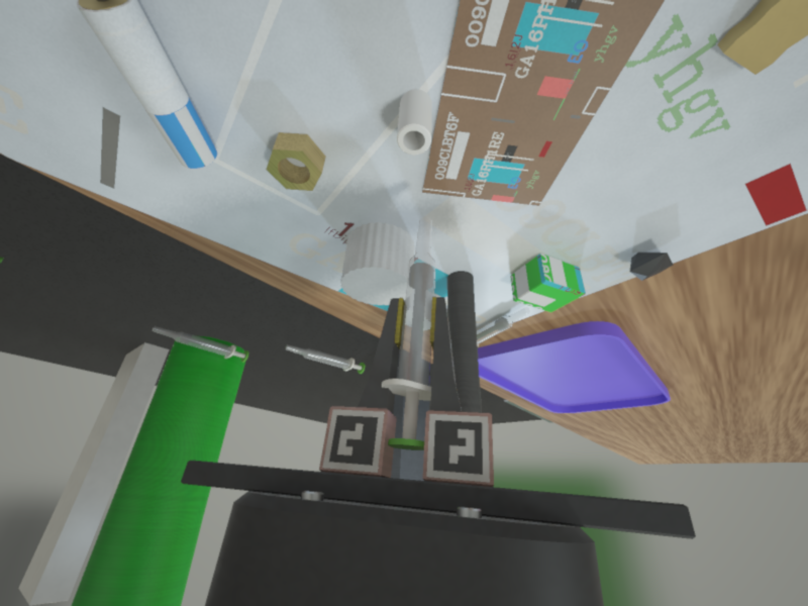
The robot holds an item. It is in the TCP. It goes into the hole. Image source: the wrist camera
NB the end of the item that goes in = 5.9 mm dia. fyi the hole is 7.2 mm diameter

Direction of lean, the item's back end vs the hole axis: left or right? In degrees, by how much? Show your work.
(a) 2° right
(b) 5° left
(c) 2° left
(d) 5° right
Tip at [425, 220]
50 mm back along its center line: [416, 341]
If it were straight, that would be at [422, 341]
The difference has a component of 6.1 px left
At about 3.17 px/mm, that's 6.1 / 3.17 = 1.9 mm
Its back end leans asin(1.9 / 50) = 2° that way, so its tip points right
So: c
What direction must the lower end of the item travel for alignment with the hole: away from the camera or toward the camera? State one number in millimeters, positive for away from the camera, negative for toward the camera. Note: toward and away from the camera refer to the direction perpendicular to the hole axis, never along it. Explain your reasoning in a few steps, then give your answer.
Tip at [425, 220], hole at [414, 140]
Gap along the axis ≈ 7.5 mm
Pushed straight in, it lands at [425, 206]
Its miss has a component of 64.7 px away from the camera
Scale that way ≈ 2.23 px/mm
Offset = 64.7 / 2.23 = 29.0 mm
So: -29.0
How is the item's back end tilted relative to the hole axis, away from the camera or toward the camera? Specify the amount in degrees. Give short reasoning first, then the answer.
If it were straight, the item would be seen about 48° from end-on
It's seen about 48° from end-on
Its back end leans 48 - 48 = 0°
So: 0°
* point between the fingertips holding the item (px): [419, 301]
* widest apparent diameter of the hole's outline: 22 px
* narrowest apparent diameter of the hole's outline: 20 px
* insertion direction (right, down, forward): [0.05, -0.87, 0.49]
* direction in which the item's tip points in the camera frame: [0.09, -0.87, 0.48]
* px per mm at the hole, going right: 3.1
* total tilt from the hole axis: 2°
